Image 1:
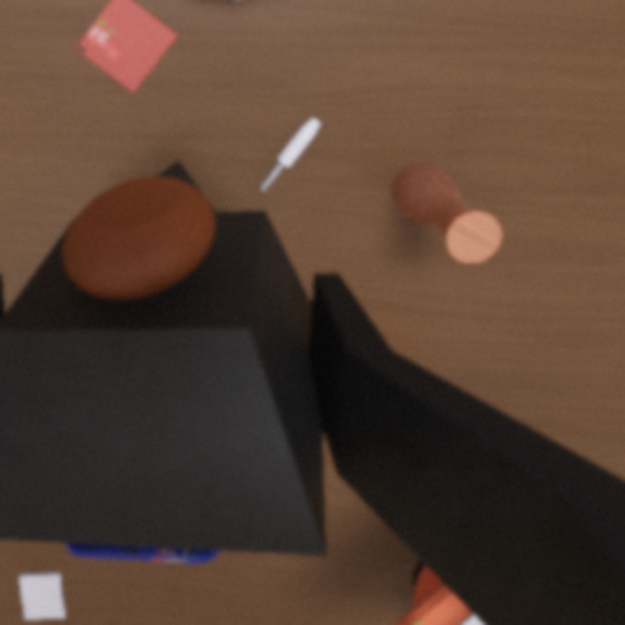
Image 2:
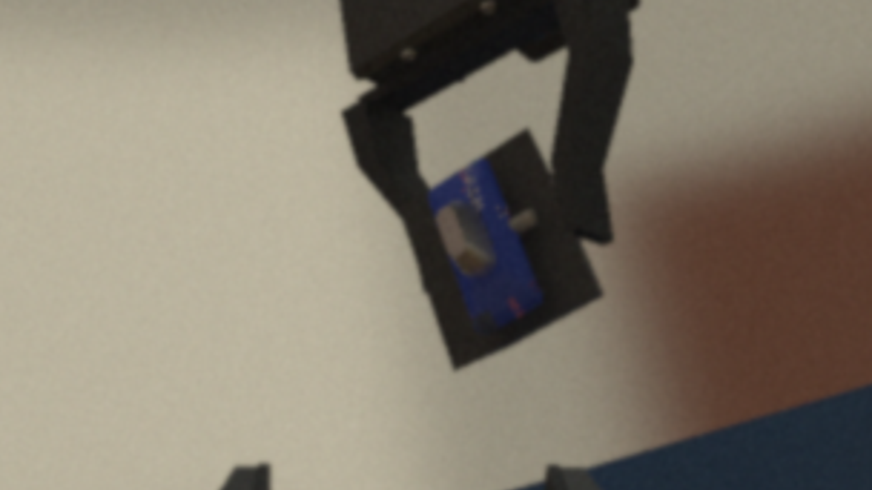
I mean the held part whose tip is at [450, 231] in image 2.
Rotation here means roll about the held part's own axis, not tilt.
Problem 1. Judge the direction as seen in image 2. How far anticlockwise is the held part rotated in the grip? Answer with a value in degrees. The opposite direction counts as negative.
10
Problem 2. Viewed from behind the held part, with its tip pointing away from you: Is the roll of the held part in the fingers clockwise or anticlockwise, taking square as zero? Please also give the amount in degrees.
10° clockwise
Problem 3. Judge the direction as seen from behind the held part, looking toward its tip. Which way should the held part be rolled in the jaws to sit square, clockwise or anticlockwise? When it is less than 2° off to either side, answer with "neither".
Anticlockwise
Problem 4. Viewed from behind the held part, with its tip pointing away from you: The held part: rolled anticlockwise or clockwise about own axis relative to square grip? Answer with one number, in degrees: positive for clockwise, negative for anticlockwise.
10
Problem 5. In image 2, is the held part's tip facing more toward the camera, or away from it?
Toward
